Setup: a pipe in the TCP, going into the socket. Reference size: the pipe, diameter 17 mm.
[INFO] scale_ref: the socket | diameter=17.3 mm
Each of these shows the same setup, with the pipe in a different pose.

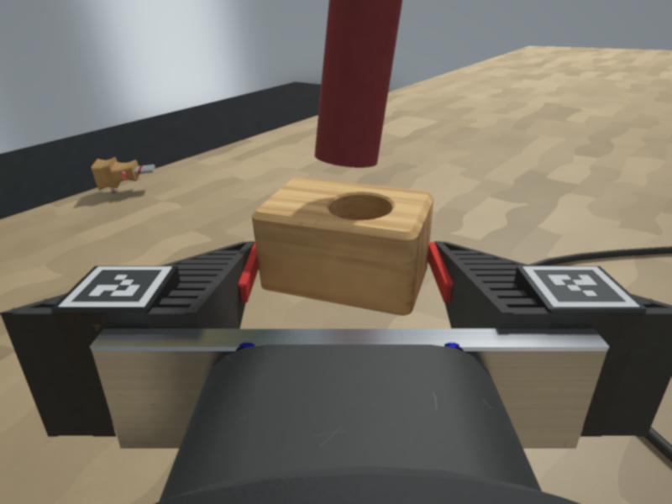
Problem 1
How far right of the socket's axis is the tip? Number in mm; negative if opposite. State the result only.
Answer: -3.7

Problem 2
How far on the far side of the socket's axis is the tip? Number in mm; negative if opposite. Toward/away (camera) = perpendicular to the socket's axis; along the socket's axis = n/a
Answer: 5.6

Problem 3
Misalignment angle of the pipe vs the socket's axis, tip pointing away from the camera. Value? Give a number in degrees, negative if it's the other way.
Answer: -6
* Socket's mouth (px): [360, 205]
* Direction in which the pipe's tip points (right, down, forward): [-0.12, 0.90, 0.43]

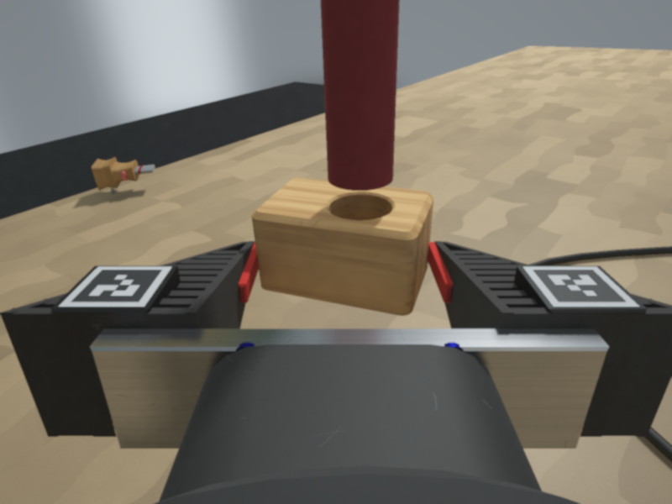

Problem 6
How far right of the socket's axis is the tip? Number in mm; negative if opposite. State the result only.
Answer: 0.0

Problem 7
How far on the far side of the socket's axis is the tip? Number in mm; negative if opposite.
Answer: 0.0

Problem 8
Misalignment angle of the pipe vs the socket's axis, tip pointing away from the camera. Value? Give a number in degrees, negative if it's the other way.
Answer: 0
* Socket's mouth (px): [360, 205]
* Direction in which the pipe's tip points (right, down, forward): [0.03, 0.86, 0.51]

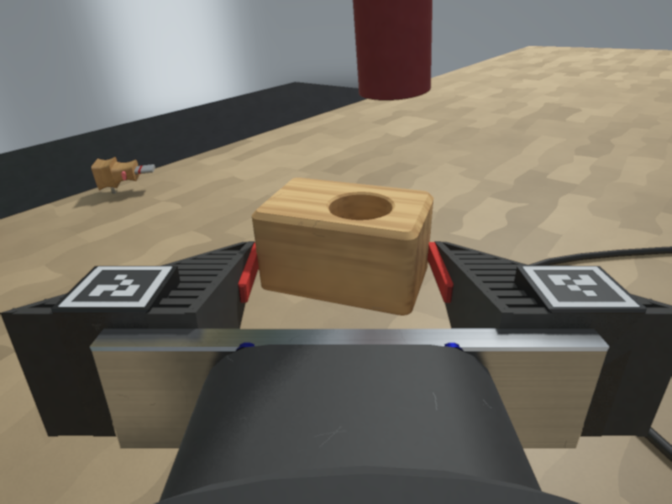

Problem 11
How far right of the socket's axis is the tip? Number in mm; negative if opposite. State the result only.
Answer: 8.1

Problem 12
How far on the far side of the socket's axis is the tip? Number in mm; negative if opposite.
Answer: 1.4

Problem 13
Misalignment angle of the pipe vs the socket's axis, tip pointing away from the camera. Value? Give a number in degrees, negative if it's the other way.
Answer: 4
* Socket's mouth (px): [360, 205]
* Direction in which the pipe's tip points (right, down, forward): [0.10, 0.82, 0.56]

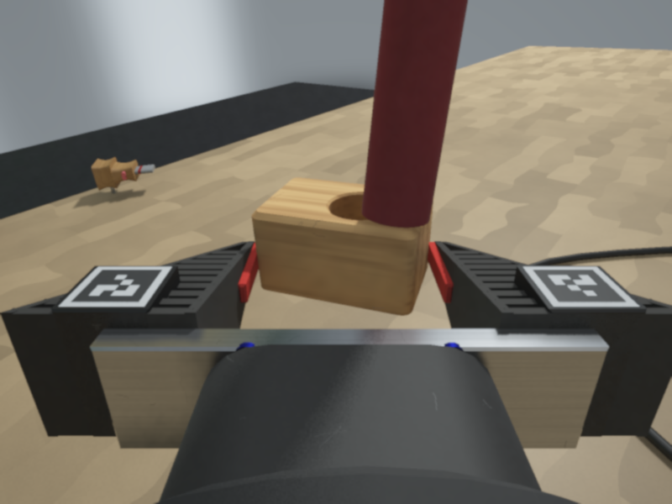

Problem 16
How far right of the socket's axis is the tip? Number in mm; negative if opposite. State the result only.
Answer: 9.0

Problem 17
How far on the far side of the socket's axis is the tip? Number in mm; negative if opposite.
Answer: -8.9

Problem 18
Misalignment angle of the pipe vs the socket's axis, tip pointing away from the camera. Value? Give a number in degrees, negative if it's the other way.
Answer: -6
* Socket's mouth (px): [360, 205]
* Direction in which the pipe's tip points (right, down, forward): [-0.08, 0.90, 0.42]

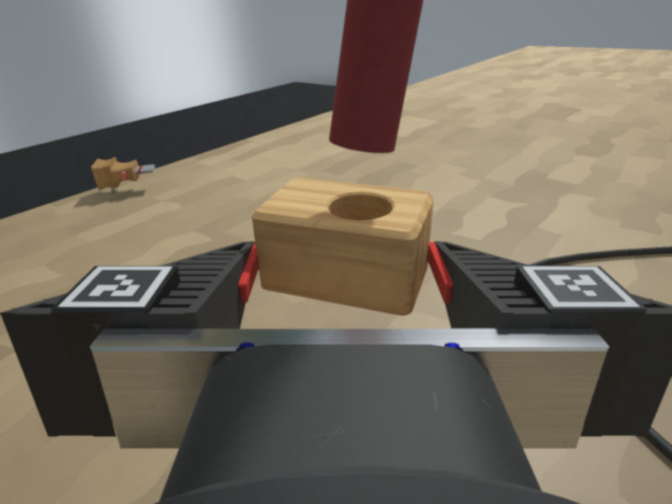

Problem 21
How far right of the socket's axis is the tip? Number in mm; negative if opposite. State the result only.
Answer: 0.4

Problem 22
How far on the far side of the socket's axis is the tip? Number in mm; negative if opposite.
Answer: 2.1

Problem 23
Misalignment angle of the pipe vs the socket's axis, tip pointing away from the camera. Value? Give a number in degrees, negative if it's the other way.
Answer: -6
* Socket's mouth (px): [360, 205]
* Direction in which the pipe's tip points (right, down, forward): [-0.14, 0.89, 0.43]
